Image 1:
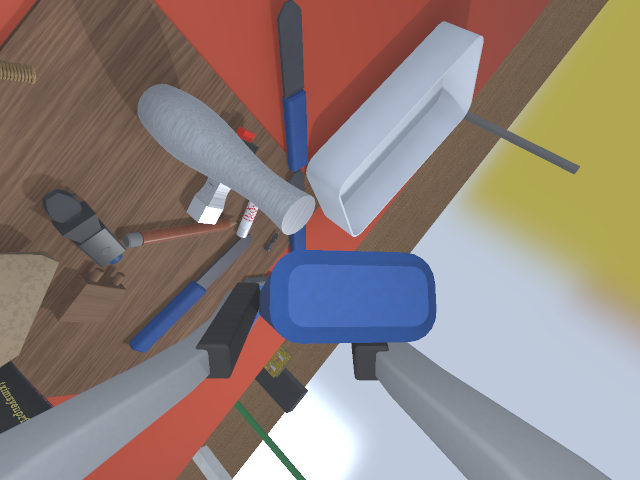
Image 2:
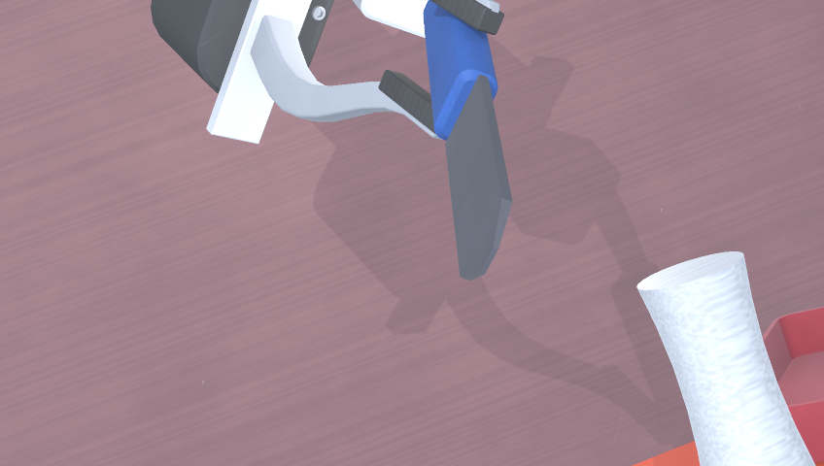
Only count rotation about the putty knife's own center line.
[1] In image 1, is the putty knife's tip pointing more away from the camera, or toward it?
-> Away
